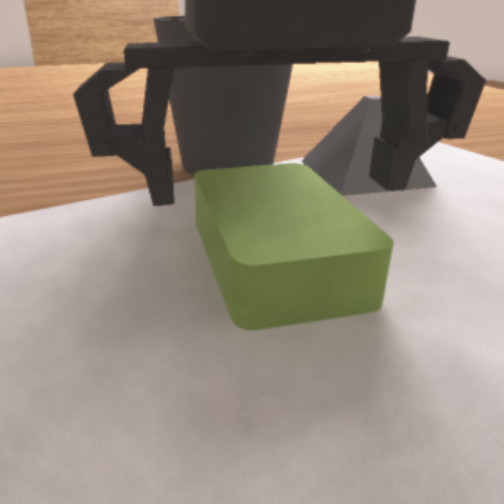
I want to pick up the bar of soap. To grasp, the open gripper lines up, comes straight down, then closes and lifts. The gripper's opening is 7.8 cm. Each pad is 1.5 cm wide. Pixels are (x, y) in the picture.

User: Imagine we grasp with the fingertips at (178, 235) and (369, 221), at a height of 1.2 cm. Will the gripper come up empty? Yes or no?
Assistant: No
